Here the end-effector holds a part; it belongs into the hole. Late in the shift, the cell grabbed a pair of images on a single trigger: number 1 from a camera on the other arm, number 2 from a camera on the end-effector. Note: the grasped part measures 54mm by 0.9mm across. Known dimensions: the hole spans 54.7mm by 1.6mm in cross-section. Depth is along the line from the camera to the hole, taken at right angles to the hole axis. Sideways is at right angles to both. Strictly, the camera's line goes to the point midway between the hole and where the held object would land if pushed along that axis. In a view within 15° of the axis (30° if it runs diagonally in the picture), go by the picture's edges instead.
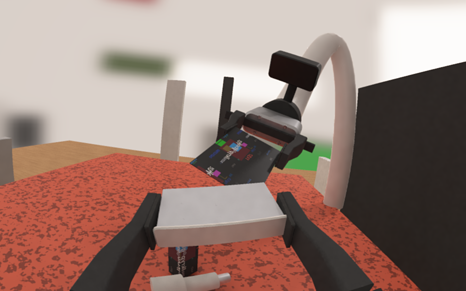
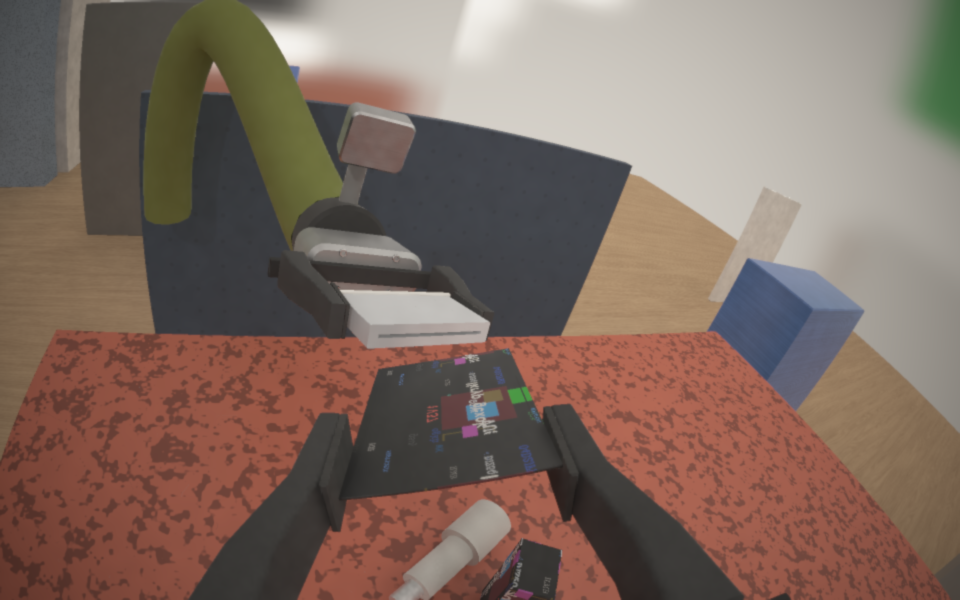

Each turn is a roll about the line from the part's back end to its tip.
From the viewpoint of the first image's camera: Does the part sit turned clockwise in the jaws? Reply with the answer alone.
yes

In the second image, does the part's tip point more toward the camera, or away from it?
away

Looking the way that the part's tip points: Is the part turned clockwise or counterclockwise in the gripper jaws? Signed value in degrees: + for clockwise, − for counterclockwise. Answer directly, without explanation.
-8

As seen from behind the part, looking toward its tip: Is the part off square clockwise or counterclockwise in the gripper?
counterclockwise

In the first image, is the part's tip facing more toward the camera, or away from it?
toward
